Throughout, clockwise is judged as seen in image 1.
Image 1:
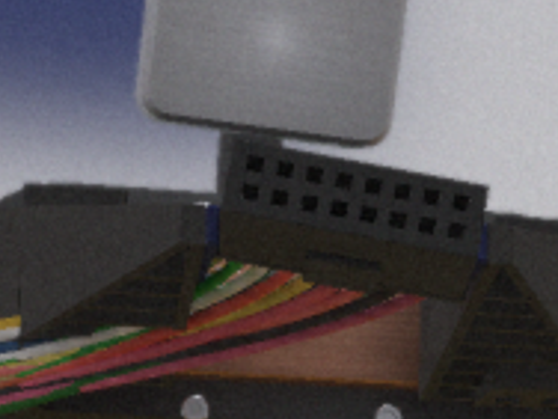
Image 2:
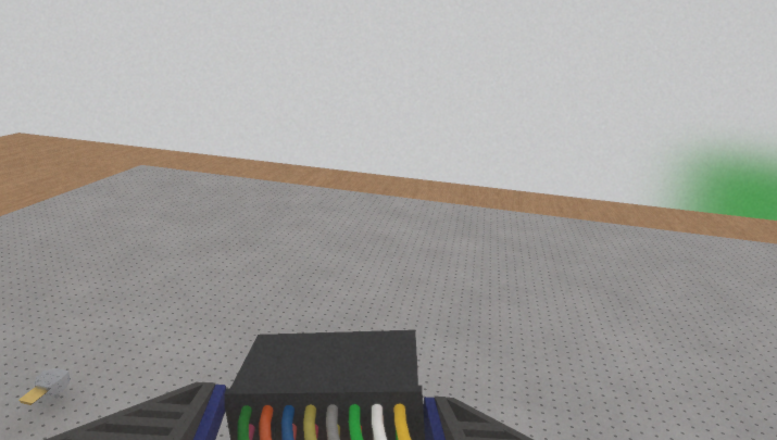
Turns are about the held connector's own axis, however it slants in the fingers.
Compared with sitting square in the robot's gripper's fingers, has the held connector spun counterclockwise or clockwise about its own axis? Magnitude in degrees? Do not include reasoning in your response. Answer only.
8.8 degrees clockwise
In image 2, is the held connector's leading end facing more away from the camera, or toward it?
Away
